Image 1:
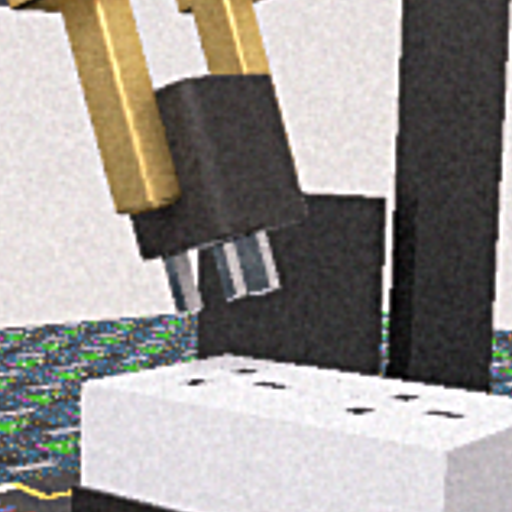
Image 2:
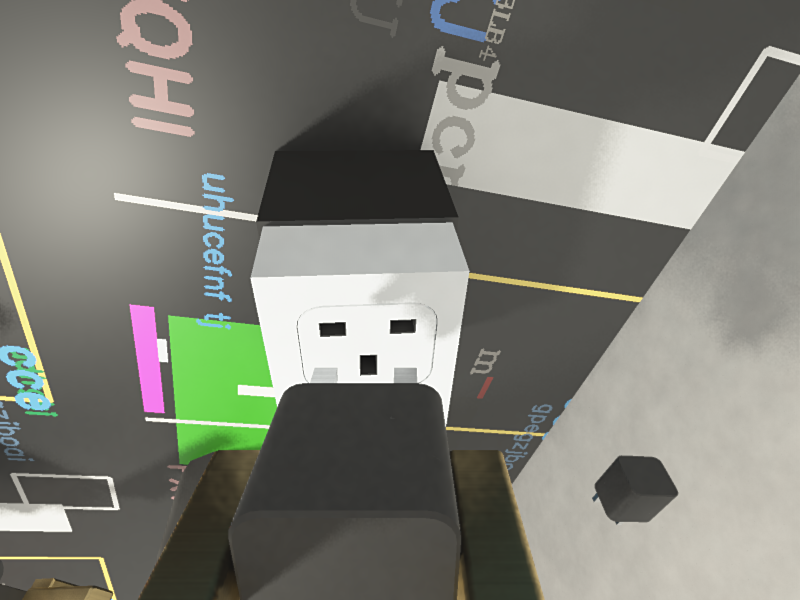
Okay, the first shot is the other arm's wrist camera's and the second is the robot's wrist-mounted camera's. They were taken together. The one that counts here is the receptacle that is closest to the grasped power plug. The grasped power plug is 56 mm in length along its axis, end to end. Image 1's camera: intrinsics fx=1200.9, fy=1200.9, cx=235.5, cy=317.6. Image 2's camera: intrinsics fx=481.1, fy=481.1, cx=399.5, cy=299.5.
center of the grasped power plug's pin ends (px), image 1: x=242, y=297
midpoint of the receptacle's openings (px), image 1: x=248, y=381
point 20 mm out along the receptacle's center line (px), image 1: x=250, y=307
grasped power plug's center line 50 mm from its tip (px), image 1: x=193, y=115
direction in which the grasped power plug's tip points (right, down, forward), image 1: [0.26, 0.96, 0.04]
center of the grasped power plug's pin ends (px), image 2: x=366, y=401
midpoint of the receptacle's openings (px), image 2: x=368, y=349
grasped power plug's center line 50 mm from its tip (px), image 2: x=350, y=553
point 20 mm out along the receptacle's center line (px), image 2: x=371, y=397
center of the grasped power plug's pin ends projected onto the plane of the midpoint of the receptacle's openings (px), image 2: x=364, y=345
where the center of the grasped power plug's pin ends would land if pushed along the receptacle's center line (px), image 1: x=240, y=381

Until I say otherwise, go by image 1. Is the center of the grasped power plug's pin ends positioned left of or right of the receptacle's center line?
left

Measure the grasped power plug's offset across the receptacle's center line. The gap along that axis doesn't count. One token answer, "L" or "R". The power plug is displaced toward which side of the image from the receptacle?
L

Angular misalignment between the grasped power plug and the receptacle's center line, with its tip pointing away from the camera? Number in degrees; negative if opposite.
-5

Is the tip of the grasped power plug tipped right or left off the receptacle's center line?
right

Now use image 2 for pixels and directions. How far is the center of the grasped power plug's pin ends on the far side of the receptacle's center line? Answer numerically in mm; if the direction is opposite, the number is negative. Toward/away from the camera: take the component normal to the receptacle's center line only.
-2

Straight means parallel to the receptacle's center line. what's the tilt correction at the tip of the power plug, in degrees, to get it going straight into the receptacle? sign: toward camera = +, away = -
+17°

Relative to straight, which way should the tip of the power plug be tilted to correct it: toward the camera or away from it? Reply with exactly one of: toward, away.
toward
